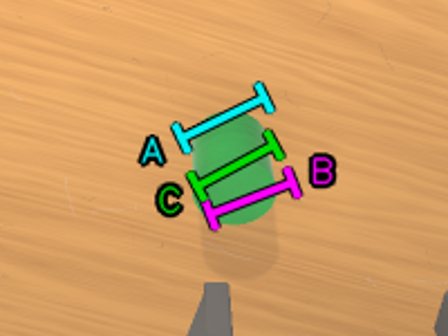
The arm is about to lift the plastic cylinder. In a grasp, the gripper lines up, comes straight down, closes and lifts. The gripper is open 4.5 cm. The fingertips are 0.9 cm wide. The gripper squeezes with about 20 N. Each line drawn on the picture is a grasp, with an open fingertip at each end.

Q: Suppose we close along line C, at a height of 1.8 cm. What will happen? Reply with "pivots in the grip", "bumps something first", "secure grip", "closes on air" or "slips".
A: secure grip
